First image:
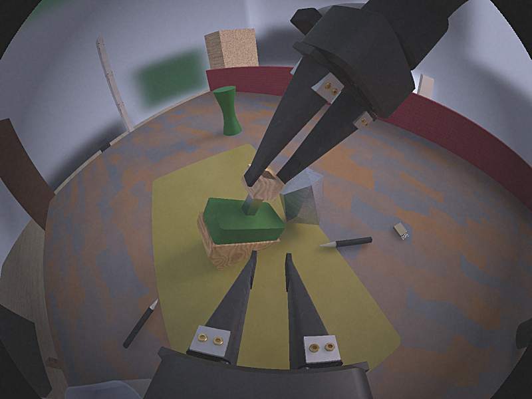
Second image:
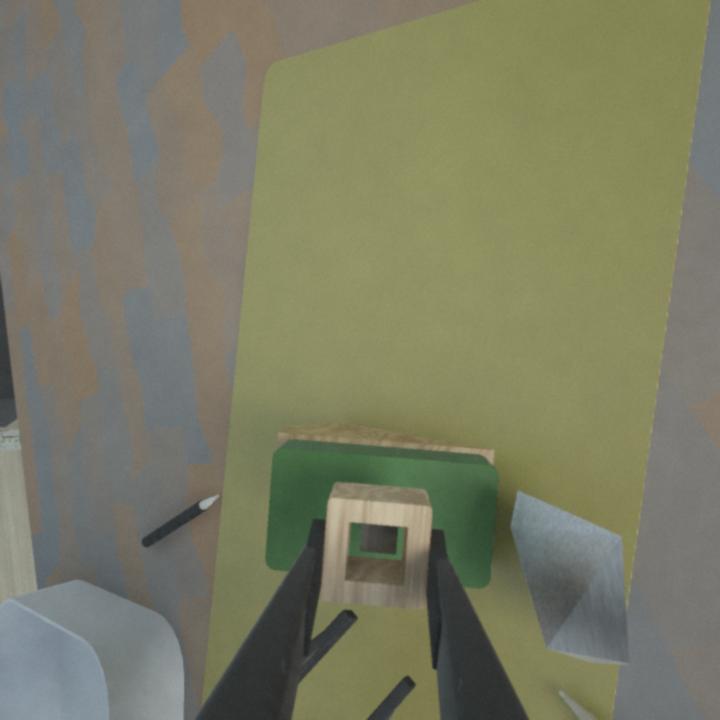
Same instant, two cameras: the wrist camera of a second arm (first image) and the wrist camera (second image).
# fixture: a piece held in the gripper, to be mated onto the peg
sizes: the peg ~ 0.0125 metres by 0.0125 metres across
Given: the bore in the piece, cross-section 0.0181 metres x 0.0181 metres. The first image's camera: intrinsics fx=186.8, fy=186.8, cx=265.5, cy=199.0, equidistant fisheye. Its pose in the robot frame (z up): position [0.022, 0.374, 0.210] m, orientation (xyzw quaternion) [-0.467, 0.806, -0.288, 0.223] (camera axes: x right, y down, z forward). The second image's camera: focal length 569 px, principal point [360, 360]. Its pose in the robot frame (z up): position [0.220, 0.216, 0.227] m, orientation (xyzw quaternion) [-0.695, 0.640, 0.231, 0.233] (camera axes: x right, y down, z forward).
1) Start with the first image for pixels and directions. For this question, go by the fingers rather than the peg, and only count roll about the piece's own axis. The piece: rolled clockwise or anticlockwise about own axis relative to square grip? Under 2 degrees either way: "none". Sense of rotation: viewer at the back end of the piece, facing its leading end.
none

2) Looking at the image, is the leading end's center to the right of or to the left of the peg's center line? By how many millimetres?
Left, 1.6 mm

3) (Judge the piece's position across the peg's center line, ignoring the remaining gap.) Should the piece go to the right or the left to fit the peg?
It should go to the right.

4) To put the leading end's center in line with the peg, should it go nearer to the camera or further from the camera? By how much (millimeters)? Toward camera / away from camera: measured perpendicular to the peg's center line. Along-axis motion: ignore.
Nearer, 0.4 mm

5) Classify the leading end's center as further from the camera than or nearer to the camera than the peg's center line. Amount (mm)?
Further, 0.4 mm
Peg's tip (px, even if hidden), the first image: [258, 192]
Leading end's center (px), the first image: [257, 190]
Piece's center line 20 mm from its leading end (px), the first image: [265, 175]
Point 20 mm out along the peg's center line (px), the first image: [266, 176]
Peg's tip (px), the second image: [379, 535]
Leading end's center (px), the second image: [376, 531]
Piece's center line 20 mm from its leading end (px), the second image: [376, 552]
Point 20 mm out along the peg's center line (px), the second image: [379, 556]
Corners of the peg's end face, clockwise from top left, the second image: [362, 515], [399, 518], [396, 554], [359, 551]
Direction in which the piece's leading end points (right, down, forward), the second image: [0.04, -0.02, 1.00]
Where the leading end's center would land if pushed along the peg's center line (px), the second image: [376, 530]
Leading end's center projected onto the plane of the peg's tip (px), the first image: [257, 191]

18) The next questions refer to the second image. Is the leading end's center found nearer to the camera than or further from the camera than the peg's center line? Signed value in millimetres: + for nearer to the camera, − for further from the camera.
1.5

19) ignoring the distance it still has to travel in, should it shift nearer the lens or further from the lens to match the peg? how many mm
further from the lens, 1.5 mm
